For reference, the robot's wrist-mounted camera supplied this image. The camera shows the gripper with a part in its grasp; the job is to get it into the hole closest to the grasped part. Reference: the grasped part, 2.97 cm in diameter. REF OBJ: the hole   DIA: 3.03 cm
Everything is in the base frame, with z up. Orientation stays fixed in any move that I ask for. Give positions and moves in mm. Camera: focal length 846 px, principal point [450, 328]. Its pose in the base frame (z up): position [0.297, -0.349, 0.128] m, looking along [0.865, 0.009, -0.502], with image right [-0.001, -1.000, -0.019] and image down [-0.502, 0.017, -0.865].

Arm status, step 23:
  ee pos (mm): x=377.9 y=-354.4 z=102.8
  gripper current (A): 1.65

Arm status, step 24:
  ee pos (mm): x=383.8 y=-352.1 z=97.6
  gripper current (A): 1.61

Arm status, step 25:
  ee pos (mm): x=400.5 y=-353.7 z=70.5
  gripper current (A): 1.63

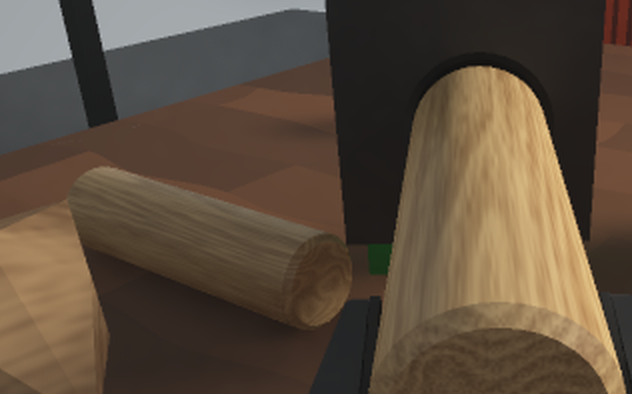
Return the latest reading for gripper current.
1.63 A
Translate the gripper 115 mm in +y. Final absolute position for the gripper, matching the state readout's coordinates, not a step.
x=400.5 y=-238.7 z=70.5
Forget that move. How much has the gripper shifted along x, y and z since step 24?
x=16.7 y=-1.6 z=-27.1
